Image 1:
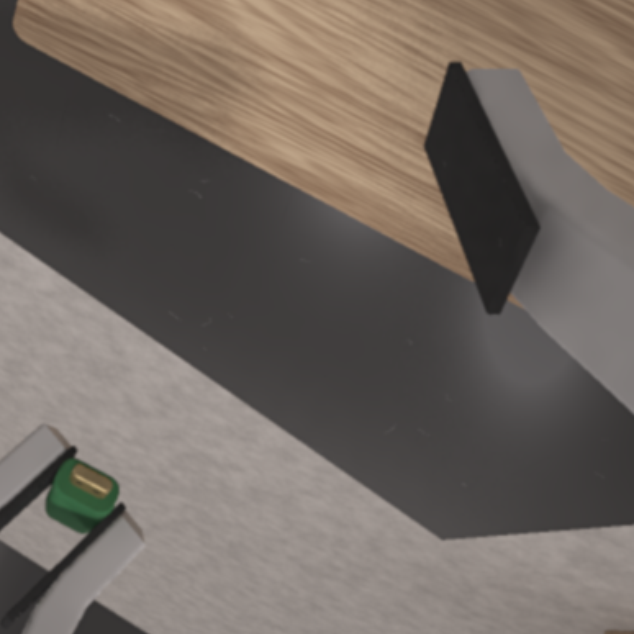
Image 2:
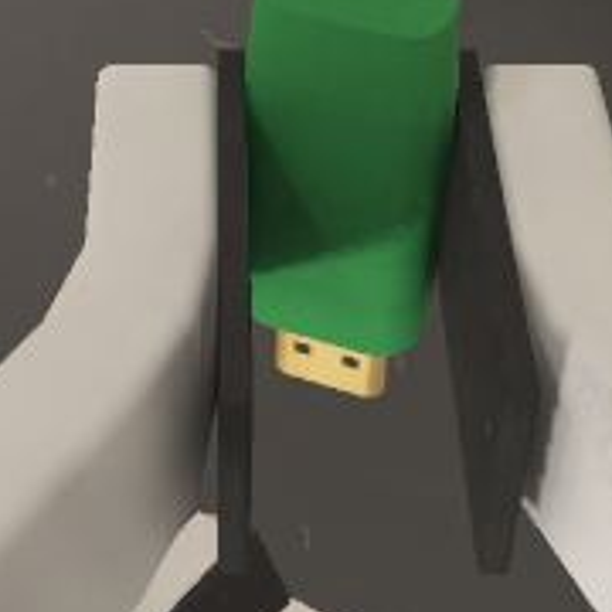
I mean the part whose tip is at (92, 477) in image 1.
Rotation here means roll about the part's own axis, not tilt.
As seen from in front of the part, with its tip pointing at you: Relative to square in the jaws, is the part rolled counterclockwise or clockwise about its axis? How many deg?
counterclockwise, 22°
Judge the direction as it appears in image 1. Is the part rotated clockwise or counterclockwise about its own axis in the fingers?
counterclockwise
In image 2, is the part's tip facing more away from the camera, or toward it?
away
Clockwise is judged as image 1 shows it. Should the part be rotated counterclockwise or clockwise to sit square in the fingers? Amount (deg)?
clockwise, 22°
